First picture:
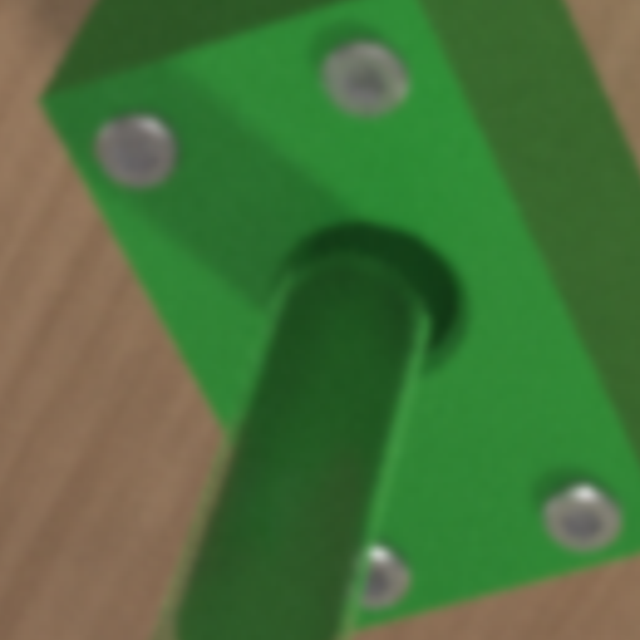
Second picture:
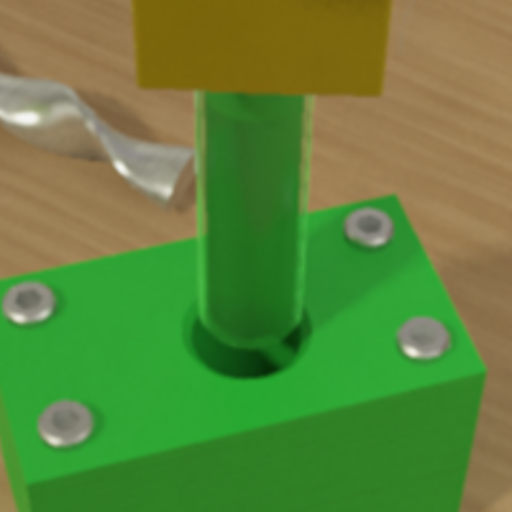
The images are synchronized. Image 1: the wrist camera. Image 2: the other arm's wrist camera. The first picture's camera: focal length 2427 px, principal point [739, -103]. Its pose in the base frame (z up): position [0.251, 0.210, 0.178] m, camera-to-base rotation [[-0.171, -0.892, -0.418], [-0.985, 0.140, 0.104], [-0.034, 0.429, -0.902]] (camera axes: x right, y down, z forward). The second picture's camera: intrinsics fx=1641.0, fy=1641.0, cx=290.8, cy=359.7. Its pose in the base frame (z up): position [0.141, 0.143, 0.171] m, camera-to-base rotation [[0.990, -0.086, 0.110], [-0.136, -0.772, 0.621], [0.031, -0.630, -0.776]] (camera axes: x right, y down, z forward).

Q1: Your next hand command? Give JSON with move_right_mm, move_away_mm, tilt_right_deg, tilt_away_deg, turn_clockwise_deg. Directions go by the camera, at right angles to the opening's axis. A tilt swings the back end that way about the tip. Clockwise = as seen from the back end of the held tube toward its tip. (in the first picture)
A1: {"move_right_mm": 1.1, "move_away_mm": 0.0, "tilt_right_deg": 0, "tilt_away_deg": 0, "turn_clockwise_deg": 0}
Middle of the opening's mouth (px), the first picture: [370, 304]
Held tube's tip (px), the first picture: [352, 312]
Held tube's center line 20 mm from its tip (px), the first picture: [296, 494]
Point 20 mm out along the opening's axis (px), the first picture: [318, 483]
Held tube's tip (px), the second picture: [250, 313]
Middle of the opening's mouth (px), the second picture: [246, 329]
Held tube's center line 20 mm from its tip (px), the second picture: [252, 184]
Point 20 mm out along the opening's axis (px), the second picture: [248, 202]
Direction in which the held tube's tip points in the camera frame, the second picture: [-0.03, 0.63, 0.78]
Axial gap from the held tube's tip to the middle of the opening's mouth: 1.5 mm
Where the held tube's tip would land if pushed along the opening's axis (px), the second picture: [250, 322]
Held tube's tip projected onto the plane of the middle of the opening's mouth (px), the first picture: [355, 300]
